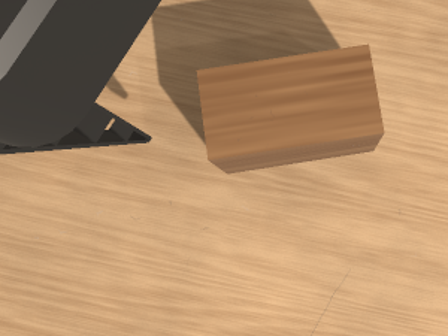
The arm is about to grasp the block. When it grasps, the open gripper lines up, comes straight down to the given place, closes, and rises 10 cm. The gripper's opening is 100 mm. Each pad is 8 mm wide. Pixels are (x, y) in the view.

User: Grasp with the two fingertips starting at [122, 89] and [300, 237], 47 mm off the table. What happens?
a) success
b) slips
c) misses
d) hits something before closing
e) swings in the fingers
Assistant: b
